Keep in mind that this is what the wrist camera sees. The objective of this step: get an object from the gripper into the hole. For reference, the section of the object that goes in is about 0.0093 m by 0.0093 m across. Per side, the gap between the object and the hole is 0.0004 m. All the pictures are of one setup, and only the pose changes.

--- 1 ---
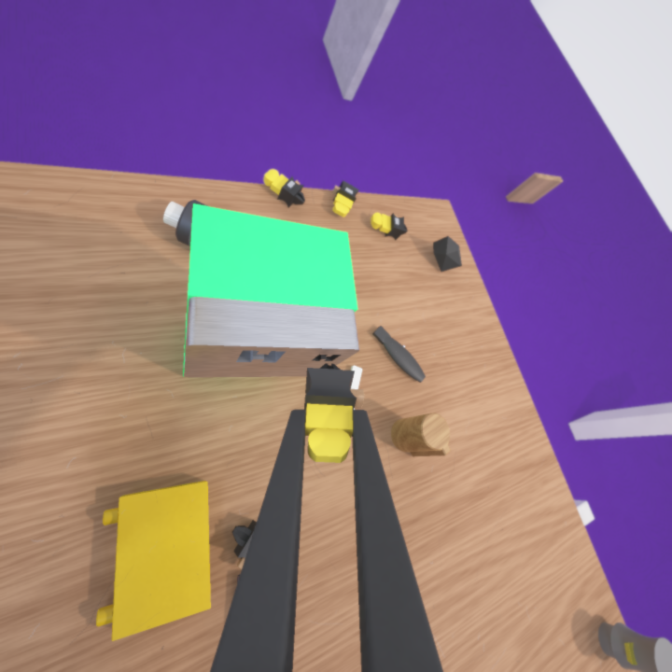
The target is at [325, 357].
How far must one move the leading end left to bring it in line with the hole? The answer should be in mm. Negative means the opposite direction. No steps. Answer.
1.2
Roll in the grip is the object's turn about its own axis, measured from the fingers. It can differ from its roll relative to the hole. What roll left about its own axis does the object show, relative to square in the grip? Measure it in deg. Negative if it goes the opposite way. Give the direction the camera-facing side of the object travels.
-5
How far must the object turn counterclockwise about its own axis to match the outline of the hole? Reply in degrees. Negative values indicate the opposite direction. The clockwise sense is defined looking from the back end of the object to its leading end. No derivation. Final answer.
-16
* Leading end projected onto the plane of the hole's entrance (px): [328, 358]
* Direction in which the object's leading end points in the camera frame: [0.00, -0.68, 0.73]

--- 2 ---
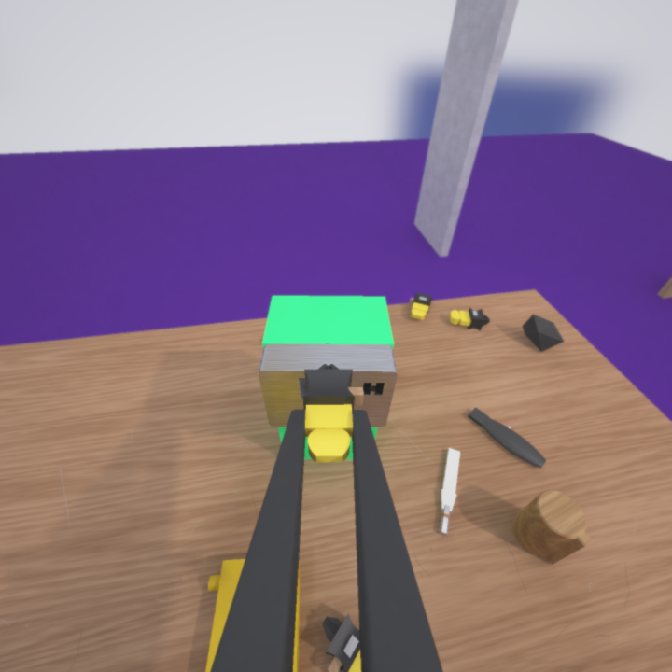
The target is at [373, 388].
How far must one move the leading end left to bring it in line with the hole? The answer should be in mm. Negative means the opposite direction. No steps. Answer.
-20.9
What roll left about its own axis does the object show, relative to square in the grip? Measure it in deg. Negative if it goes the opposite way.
0
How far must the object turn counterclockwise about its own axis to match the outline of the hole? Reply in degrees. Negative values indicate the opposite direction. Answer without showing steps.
0
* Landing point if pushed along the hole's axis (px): [328, 354]
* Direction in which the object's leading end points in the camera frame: [-0.02, -0.67, 0.74]

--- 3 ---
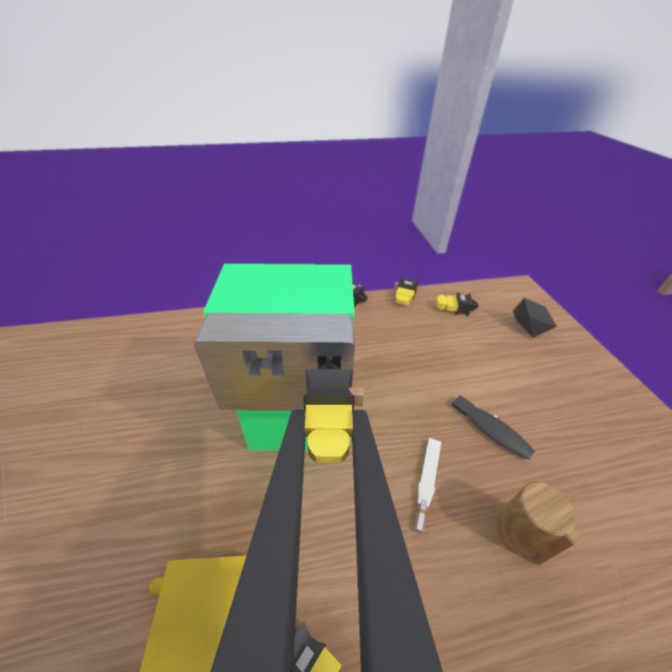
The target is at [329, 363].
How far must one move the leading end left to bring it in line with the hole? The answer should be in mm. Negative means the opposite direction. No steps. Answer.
0.0
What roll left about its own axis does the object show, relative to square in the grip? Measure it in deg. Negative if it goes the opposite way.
0
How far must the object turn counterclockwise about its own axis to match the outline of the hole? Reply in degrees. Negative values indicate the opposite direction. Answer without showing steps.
0
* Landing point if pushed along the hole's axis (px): [329, 363]
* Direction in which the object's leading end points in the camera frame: [0.00, -0.68, 0.73]

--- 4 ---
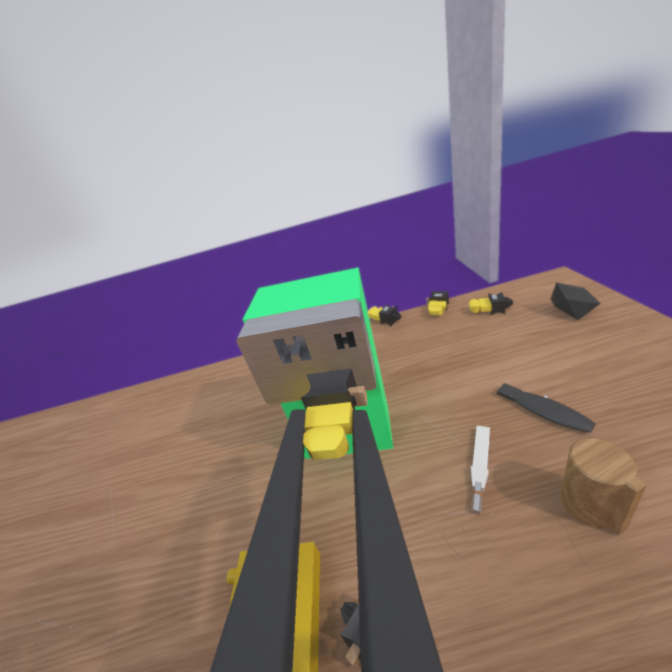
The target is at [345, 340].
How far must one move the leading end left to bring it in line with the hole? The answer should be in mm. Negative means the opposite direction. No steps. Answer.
-4.1
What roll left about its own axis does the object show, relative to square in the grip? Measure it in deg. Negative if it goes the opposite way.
16
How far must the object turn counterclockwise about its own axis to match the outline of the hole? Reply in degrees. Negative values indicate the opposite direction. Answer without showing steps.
-2
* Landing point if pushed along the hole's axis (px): [337, 336]
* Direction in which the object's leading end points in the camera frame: [0.10, -0.55, 0.83]

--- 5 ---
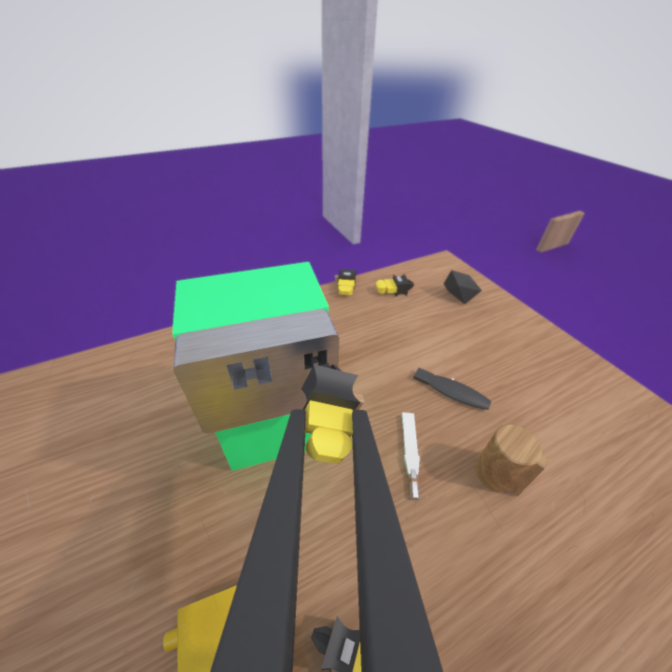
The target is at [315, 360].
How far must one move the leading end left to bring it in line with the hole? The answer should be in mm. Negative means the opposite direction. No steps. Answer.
4.8
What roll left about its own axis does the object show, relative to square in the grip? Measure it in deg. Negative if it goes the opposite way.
-20
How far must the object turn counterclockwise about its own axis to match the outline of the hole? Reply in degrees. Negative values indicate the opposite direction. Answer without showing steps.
20
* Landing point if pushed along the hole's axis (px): [326, 358]
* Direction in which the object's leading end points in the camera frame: [0.00, -0.68, 0.73]

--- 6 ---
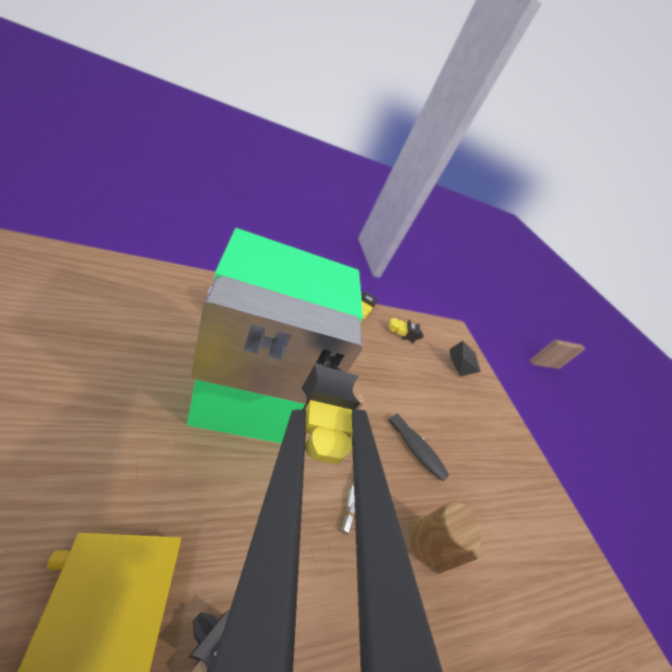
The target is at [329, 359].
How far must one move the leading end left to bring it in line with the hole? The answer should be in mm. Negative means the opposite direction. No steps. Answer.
0.0
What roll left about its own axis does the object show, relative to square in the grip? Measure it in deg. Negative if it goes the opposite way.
-21
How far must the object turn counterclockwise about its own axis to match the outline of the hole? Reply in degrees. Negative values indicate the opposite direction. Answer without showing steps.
0
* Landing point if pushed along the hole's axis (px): [329, 359]
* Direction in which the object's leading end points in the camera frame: [0.01, -0.68, 0.73]

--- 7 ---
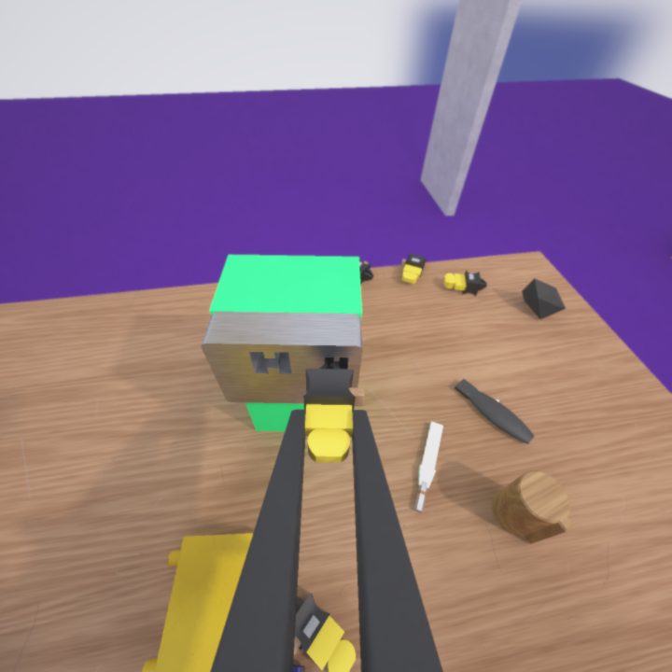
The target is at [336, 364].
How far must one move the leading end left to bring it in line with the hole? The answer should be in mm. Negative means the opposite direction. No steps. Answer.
-3.2
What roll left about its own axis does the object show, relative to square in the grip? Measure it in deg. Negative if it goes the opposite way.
-1
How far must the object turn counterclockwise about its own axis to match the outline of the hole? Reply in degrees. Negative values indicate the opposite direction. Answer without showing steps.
1
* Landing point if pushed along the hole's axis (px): [329, 363]
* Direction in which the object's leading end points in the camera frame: [0.00, -0.68, 0.73]

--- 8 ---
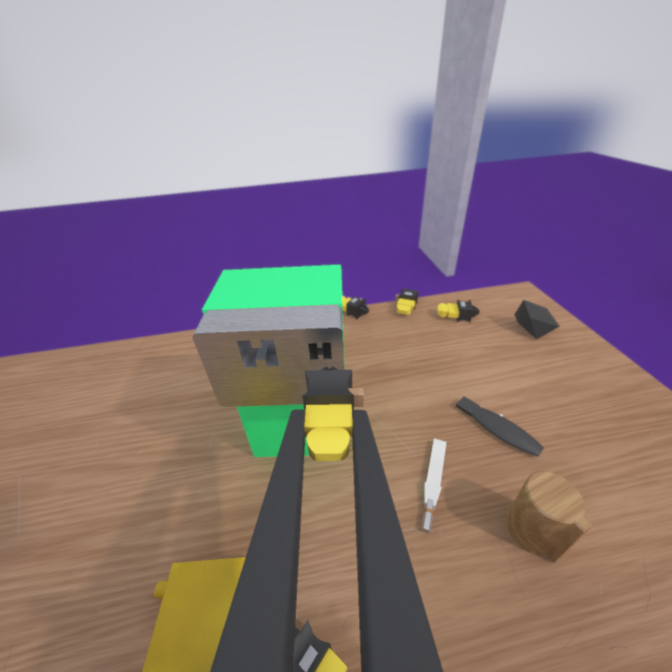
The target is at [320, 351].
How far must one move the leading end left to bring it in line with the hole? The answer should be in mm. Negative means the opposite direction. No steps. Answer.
4.6
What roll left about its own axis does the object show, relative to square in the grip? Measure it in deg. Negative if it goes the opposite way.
3
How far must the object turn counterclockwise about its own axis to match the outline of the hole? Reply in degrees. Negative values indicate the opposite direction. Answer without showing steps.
1
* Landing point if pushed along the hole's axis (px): [329, 354]
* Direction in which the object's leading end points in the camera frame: [0.00, -0.61, 0.79]
